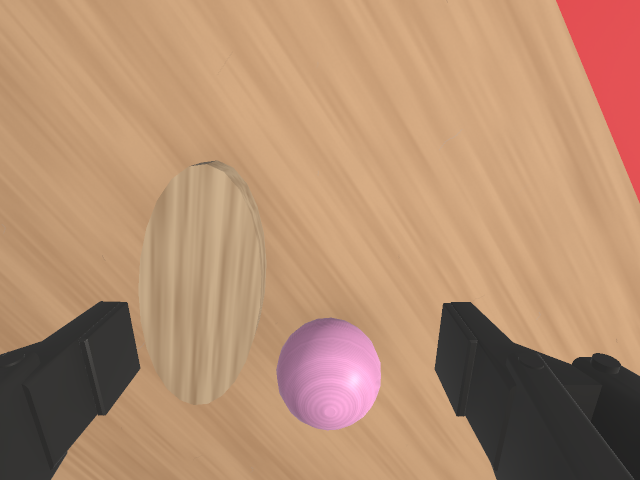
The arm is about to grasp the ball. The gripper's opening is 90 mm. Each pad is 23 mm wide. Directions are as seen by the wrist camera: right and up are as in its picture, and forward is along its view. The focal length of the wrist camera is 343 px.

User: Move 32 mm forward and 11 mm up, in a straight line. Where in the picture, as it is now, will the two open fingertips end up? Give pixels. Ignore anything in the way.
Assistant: [179, 285] and [409, 285]

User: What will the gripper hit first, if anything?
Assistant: Nothing
